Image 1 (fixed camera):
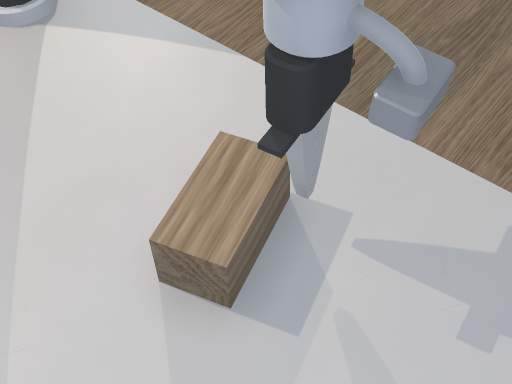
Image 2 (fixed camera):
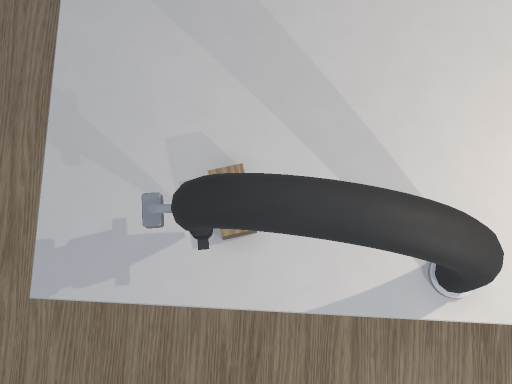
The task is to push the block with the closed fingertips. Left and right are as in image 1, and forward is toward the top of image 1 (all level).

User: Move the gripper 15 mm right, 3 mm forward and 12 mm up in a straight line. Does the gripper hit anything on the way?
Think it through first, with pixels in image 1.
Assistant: Path of the gripper's tip: (304, 193) to (324, 181)
Height above the table: 46 mm to 58 mm
Nothing is in the way.
Answer: No.
